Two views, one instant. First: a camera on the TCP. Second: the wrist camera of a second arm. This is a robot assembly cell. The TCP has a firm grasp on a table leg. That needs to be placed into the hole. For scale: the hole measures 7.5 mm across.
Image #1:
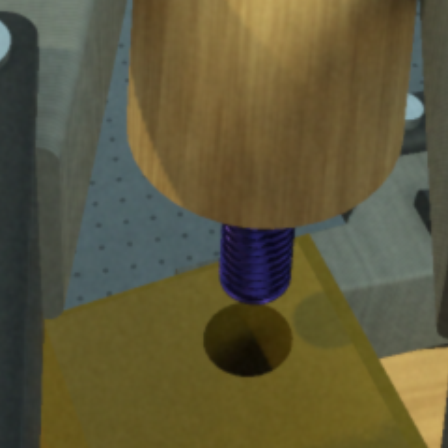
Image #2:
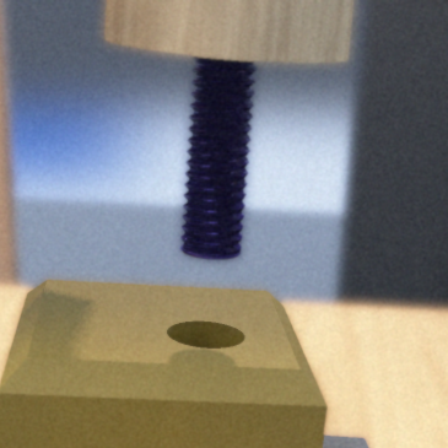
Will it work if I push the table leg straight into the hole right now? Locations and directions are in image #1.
Yes. It's lined up and straight, so guide it straight in.
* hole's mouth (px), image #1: (248, 338)
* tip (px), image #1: (254, 277)
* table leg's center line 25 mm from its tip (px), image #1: (272, 45)
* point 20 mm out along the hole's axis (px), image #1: (261, 170)
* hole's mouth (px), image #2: (206, 334)
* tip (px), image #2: (210, 252)
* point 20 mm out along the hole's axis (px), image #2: (223, 116)
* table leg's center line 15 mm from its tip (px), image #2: (223, 80)
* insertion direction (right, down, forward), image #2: [-0.08, 0.90, 0.44]
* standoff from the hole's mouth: 0.8 cm
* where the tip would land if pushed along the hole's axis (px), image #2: (203, 334)
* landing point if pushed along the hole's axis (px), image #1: (249, 340)
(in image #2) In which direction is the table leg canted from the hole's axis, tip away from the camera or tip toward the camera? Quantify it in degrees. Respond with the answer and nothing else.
0°
